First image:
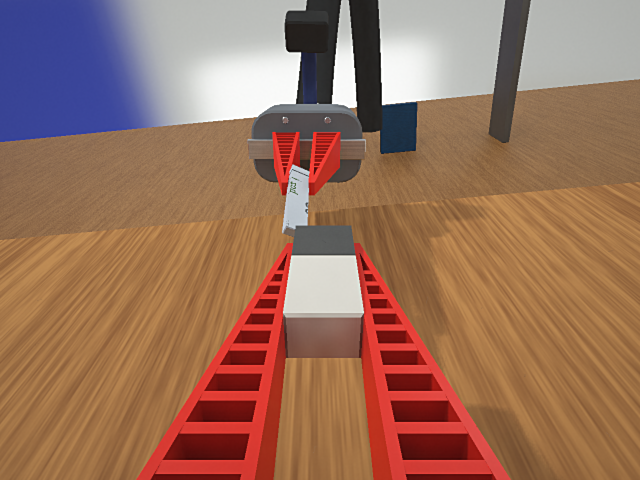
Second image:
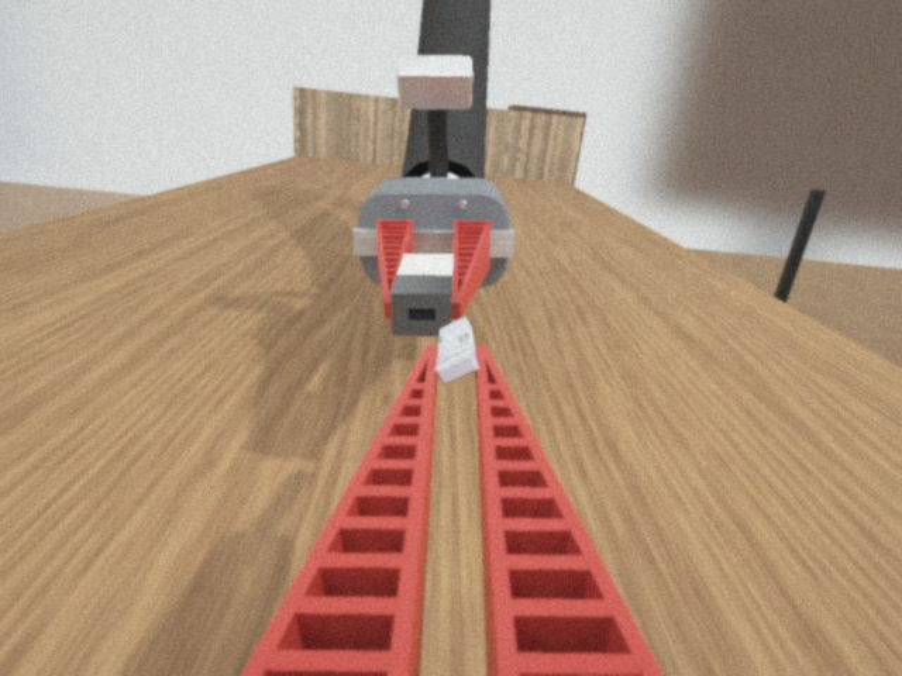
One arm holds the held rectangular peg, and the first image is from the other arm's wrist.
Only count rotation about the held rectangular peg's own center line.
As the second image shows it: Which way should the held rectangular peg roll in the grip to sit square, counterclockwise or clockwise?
clockwise

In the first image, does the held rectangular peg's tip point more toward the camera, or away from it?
toward
